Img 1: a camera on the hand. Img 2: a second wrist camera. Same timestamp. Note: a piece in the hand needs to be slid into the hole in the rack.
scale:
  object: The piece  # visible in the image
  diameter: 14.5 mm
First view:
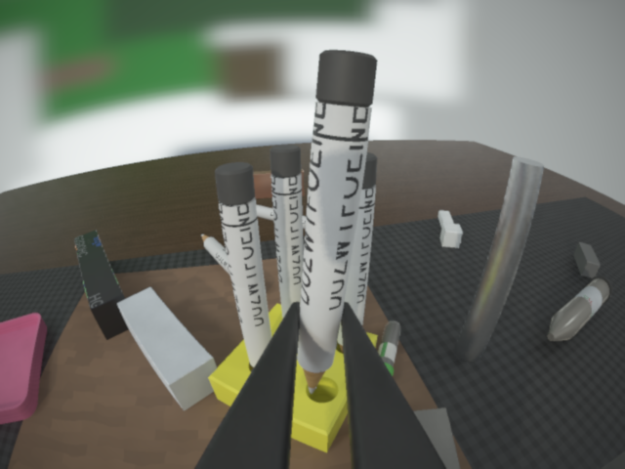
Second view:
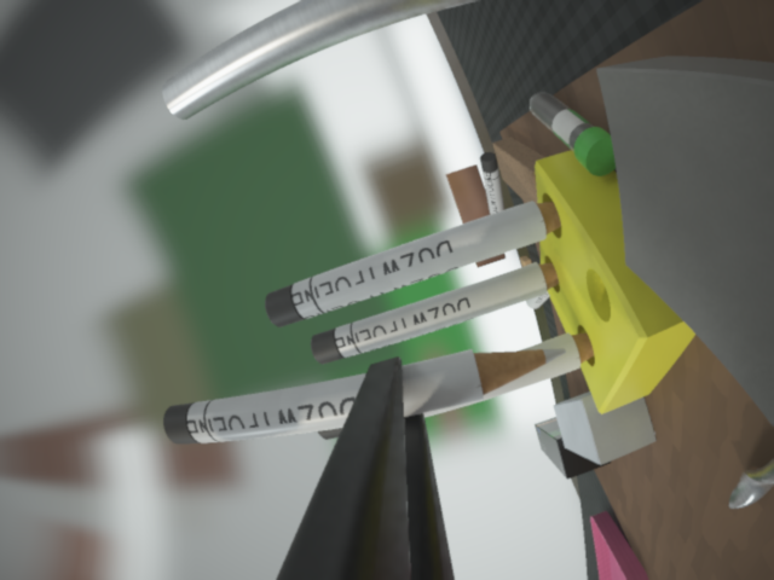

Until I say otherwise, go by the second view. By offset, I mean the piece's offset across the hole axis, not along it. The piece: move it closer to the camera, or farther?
Farther

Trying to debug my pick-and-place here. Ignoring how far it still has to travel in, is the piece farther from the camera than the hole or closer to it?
Closer

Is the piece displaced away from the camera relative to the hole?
No

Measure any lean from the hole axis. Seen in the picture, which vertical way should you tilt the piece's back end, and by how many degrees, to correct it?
Down, 4°

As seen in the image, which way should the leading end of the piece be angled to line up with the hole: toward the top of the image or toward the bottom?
top

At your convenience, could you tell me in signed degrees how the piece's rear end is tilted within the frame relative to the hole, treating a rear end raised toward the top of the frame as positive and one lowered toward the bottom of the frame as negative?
+4°

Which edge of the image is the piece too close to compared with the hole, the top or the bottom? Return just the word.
bottom

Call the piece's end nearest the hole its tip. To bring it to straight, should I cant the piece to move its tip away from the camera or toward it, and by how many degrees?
Tip toward the camera, 3°

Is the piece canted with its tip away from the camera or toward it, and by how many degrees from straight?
Tip away from the camera, 3°
